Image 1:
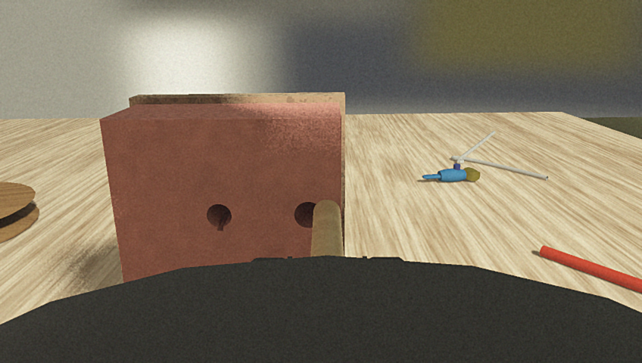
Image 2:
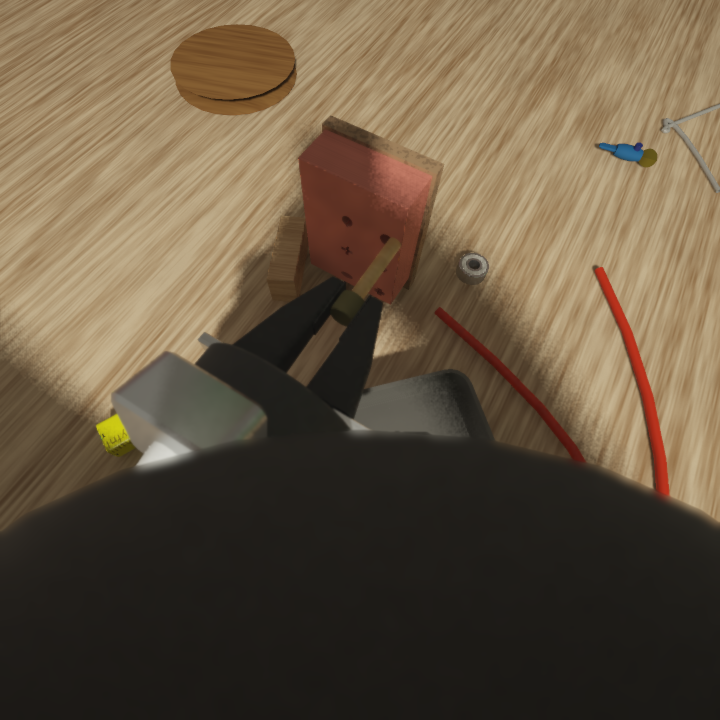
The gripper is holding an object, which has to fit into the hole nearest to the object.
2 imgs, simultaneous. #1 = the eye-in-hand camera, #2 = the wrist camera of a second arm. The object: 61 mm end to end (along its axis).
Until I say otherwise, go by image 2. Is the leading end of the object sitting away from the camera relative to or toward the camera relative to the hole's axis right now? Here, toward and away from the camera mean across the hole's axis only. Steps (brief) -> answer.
Image 2: tip at (394, 243), hole at (386, 240)
Image 1: tip at (326, 212), hole at (308, 215)
Let g be the gap along the axis, d the offset away from image 2's camera, and s the offset to the right in image 2
s ≈ 5.2 mm
In image 2 it looks -1.6 mm out along the axis: 0.8 g + 0.6 d - 0.01 s = -1.6
In image 1 it looks -1.4 mm out along the axis: 0.38 g + 0.91 d + 0.2 s = -1.4
Solving: g = 0.1 mm, d = -2.7 mm
So: toward
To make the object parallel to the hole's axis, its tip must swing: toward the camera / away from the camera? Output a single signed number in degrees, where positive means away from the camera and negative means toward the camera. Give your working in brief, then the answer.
If it were straight, the object would be seen about 53° from end-on
It's seen about 53° from end-on
Its rear end leans 53 - 53 = 0°
So: 0
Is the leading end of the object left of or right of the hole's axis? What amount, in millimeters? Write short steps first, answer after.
Tip at (394, 243), hole at (386, 240)
Gap along the axis ≈ 0.1 mm
Pushed straight in, it lands at (394, 243)
Its miss has a component of 8.7 px right
Scale that way ≈ 1.68 px/mm
Offset = 8.7 / 1.68 = 5.2 mm
So: right, 5.2 mm
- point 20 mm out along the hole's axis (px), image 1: (305, 242)
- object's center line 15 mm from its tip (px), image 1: (327, 232)
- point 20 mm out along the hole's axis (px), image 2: (369, 262)
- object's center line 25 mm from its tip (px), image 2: (373, 272)
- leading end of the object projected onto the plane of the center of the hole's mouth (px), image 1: (326, 211)
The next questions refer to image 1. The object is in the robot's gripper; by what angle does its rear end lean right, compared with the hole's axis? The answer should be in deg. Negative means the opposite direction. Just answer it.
0
